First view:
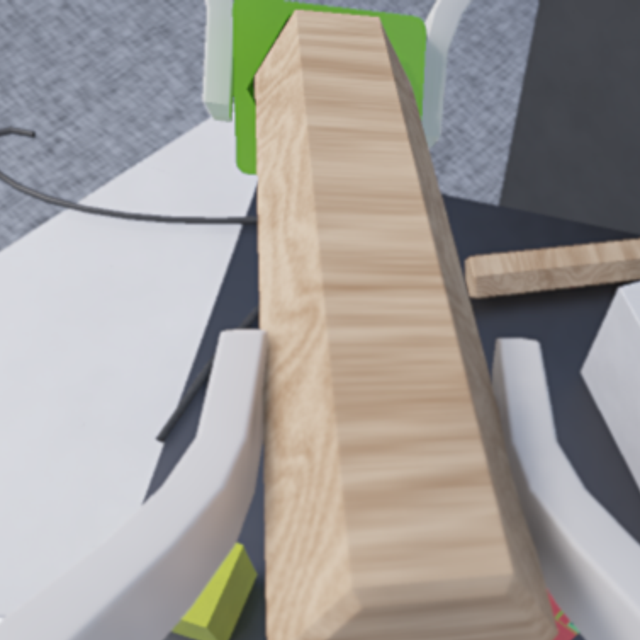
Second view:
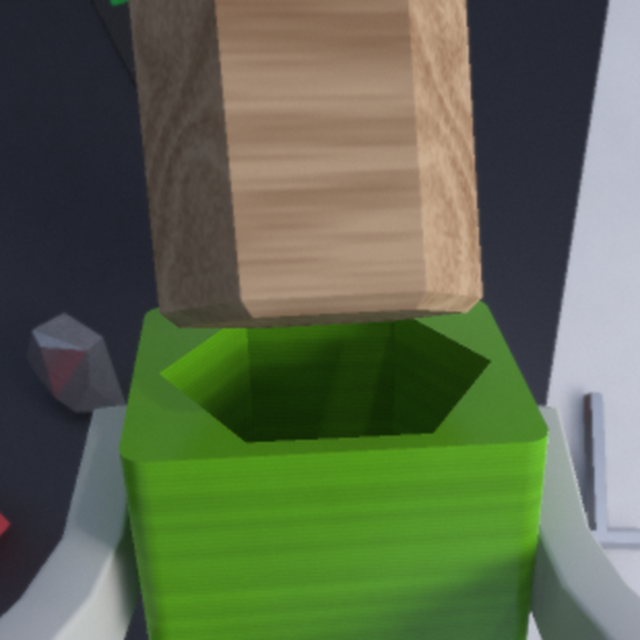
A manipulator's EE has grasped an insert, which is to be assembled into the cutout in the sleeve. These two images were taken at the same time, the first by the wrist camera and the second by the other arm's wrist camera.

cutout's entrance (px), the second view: (329, 367)
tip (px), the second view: (326, 320)
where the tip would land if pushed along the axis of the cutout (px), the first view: (333, 77)
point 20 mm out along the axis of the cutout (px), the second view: (323, 132)
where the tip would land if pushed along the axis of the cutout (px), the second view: (328, 383)

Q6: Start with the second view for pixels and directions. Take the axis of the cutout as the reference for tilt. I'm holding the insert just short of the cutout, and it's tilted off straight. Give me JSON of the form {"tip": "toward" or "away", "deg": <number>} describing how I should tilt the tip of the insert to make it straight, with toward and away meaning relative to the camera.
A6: {"tip": "away", "deg": 26}

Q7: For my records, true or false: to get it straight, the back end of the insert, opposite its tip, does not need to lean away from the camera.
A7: True
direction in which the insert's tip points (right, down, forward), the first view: [-0.20, -0.73, 0.65]

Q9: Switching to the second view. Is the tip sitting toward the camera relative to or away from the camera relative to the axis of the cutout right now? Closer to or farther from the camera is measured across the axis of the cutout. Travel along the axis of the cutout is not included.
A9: toward

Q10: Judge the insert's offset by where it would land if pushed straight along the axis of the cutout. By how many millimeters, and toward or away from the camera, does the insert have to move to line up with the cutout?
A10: 3.2 mm away from the camera.
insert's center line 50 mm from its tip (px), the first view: (362, 258)
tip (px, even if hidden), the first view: (335, 77)
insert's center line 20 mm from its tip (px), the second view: (307, 65)
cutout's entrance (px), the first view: (330, 96)
